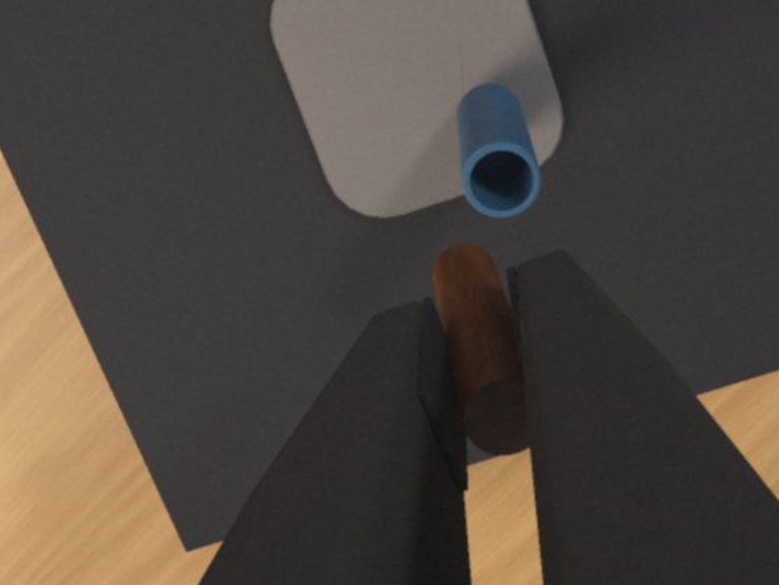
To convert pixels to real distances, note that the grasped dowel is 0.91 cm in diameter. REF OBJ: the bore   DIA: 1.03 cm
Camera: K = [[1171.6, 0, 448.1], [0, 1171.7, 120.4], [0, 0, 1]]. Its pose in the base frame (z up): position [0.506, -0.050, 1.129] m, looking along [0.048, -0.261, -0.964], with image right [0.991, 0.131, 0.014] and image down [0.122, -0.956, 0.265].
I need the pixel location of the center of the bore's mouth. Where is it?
x=501, y=180
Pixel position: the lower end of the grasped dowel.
x=464, y=273
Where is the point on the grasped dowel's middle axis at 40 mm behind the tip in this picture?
x=501, y=403
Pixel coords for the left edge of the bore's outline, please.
x=469, y=184
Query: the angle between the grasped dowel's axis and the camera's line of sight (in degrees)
22 degrees
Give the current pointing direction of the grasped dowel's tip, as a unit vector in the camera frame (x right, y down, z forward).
[-0.09, -0.23, 0.97]
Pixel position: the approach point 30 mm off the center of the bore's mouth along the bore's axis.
x=514, y=250
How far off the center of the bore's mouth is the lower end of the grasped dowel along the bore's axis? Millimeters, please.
22.3 mm
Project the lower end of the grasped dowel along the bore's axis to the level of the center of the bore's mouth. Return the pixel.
x=460, y=219
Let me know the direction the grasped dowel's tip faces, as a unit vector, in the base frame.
[-0.07, -0.04, -1.00]
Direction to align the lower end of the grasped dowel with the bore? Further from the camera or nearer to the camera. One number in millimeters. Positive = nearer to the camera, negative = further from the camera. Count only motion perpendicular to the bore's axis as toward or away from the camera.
5.7
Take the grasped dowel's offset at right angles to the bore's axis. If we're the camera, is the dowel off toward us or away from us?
away from us
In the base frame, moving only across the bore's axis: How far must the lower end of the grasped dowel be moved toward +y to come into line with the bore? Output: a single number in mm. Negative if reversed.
7.3
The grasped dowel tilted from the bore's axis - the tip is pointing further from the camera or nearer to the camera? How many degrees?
Further, 1 degree
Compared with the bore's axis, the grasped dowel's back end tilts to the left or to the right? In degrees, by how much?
Right, 4 degrees
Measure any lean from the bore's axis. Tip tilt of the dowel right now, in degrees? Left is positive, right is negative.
+4°
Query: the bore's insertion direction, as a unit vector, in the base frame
[0.00, 0.00, -1.00]
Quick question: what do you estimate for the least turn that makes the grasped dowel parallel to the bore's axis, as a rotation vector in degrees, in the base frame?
[2, -4, 0]
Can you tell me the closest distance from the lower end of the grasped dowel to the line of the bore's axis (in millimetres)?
9.2 mm
